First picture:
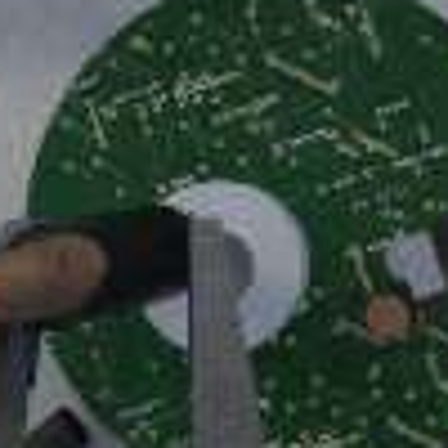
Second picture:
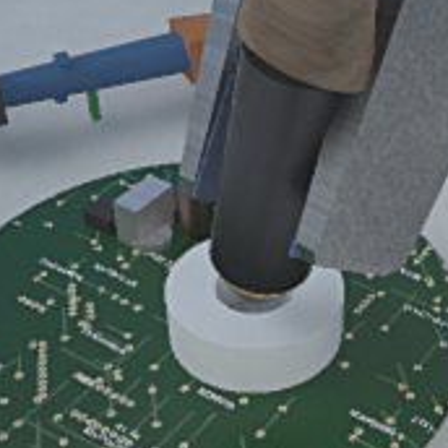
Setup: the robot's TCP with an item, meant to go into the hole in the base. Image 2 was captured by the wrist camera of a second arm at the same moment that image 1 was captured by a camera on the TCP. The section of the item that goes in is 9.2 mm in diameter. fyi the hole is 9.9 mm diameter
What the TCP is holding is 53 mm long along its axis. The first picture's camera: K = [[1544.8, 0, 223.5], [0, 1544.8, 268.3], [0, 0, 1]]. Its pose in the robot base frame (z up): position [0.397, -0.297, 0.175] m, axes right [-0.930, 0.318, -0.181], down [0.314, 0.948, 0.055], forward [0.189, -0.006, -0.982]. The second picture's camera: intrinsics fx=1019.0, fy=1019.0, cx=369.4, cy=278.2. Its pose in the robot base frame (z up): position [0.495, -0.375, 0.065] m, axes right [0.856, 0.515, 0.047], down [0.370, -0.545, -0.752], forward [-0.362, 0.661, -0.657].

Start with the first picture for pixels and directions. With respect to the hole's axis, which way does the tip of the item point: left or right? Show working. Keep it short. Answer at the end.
Tip at x=180, y=247
30 mm back along its center line: x=70, y=272
If it were straight, that would be at x=121, y=259
The difference has a component of 53.5 px left
At about 8.93 px/mm, that's 53.5 / 8.93 = 6.0 mm
Its tail end leans asin(6.0 / 30) = 12° that way, so its tip points right
Final answer: Right
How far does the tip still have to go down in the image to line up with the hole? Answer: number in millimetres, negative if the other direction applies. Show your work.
Tip at x=180, y=247, hole at x=215, y=268
Gap along the axis ≈ 3.5 mm
Pushed straight in, it lands at x=185, y=246
Its miss has a component of 21.7 px up in the image
Scale that way ≈ 7.75 px/mm
Offset = 21.7 / 7.75 = 2.8 mm
Final answer: 2.8
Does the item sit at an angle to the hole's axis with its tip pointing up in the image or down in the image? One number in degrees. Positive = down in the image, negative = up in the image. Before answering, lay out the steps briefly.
Tip at x=180, y=247
30 mm back along its center line: x=70, y=272
If it were straight, that would be at x=121, y=259
The difference has a component of 13.8 px down in the image
At about 9.21 px/mm, that's 13.8 / 9.21 = 1.5 mm
Its tail end leans asin(1.5 / 30) = 3° that way, so its tip points up in the image
Final answer: -3
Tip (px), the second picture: x=254, y=291
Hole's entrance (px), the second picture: x=255, y=286
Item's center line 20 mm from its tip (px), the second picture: x=278, y=169
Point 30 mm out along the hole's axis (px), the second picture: x=247, y=75
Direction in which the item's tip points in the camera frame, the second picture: [-0.21, 0.65, 0.73]
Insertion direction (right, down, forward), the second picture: [-0.05, 0.75, 0.66]
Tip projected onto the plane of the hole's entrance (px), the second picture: x=255, y=312
